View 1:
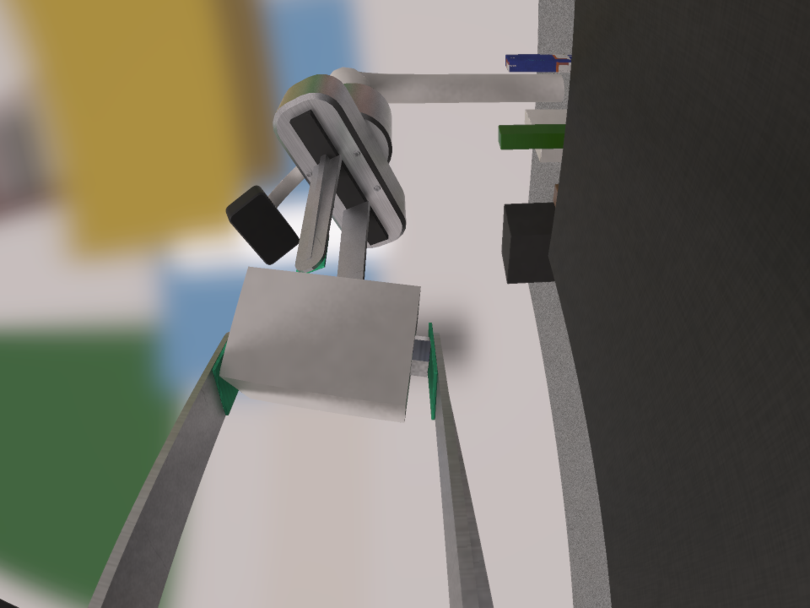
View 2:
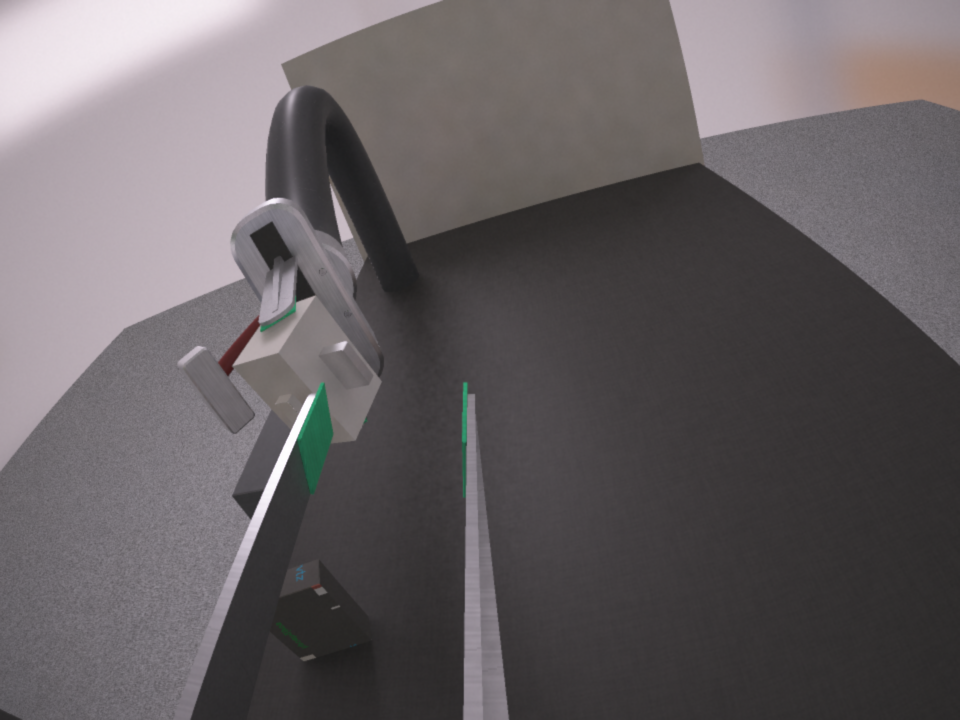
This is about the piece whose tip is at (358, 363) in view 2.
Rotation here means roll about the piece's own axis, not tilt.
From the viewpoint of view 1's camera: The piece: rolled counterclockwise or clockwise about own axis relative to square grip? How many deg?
8° clockwise
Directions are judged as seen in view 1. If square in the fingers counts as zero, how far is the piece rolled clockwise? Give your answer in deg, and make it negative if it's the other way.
8
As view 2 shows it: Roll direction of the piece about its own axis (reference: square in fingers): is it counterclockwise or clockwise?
Counterclockwise
